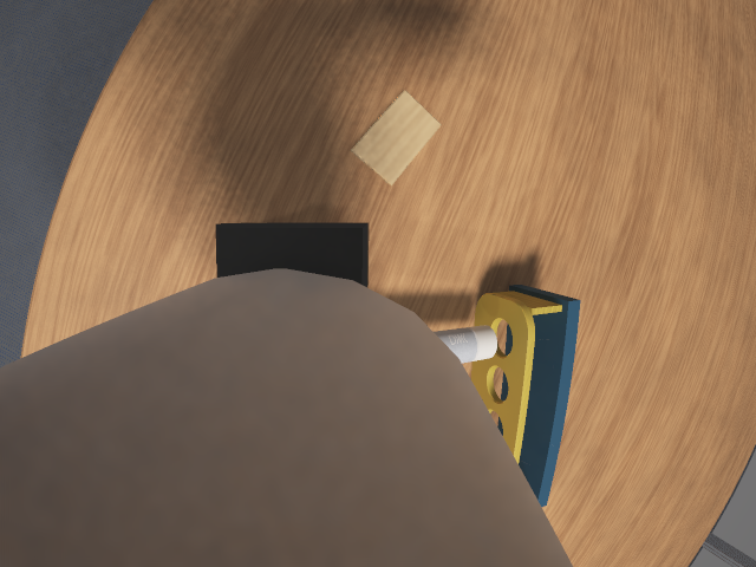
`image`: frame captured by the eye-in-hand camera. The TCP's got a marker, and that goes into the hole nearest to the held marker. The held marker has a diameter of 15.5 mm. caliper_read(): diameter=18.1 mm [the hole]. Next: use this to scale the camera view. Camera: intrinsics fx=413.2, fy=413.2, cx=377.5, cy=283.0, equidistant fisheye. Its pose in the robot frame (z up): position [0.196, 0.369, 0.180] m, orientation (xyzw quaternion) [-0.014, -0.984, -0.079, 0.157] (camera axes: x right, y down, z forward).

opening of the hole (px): [500, 338]
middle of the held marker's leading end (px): [488, 341]
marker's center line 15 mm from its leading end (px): [461, 345]
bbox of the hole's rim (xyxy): [490, 319, 512, 356]
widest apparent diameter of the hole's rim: 38 px
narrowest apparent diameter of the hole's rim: 21 px
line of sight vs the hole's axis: 56°
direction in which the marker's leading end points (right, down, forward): [0.92, -0.05, 0.40]
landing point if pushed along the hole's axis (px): [502, 339]
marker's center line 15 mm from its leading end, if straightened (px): [460, 345]
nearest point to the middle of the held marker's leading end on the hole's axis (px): [486, 340]

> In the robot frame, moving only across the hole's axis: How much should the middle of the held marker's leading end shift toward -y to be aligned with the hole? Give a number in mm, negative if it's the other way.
0.2

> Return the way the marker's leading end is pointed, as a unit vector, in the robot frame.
[-0.99, 0.02, -0.10]

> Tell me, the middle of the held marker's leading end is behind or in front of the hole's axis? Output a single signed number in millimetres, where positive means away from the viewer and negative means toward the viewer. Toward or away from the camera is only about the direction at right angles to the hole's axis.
-1.5

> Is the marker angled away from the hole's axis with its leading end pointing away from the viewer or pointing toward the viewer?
away

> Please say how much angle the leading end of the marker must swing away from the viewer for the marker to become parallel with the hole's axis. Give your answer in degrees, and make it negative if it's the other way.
-6

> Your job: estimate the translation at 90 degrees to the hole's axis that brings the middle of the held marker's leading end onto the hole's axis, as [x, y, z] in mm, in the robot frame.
[0.0, -0.2, -1.7]

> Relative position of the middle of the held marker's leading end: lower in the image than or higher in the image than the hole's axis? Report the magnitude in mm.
lower, 0.7 mm

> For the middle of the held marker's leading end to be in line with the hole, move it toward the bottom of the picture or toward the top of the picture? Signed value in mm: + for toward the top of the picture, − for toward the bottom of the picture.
0.7
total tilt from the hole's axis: 6°
